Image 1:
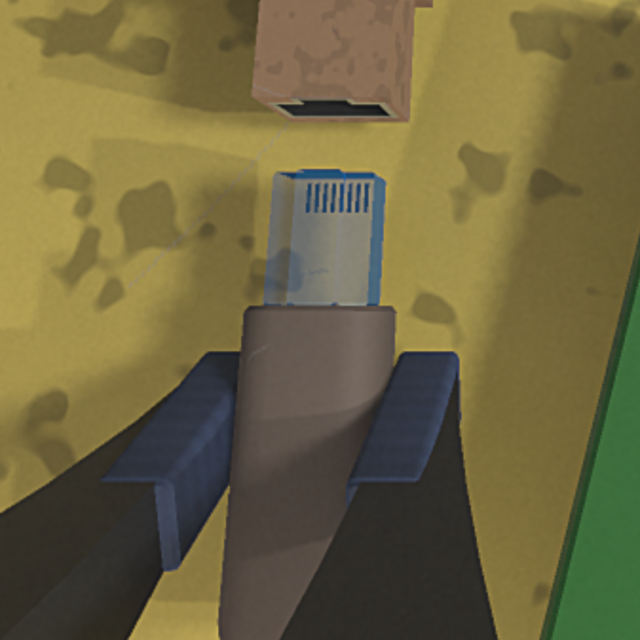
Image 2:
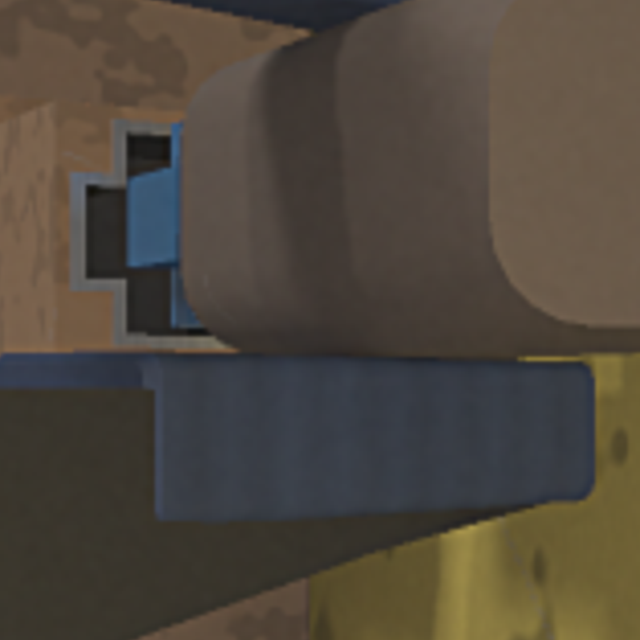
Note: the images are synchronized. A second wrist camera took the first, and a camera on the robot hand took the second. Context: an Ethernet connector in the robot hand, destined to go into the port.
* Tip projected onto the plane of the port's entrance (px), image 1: (335,110)
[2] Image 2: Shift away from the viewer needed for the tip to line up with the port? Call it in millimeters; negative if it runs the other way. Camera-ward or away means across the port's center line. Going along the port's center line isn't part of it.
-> 0
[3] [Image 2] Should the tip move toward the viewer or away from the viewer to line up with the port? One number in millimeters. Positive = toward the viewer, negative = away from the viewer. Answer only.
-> 0
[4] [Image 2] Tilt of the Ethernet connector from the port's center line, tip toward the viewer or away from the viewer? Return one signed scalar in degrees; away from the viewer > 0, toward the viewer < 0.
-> 0
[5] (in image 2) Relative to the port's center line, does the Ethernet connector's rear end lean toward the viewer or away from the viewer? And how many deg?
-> 0°
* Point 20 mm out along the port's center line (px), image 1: (324,279)
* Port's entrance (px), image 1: (335,110)
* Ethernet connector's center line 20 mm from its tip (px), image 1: (320,351)
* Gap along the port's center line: 8 mm
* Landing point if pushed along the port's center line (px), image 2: (194,236)
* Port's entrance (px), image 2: (193,236)
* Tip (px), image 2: (234,229)
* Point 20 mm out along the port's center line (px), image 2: (302,216)
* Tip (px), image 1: (331,175)
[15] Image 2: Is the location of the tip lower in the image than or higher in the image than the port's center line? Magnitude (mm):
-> 0 mm
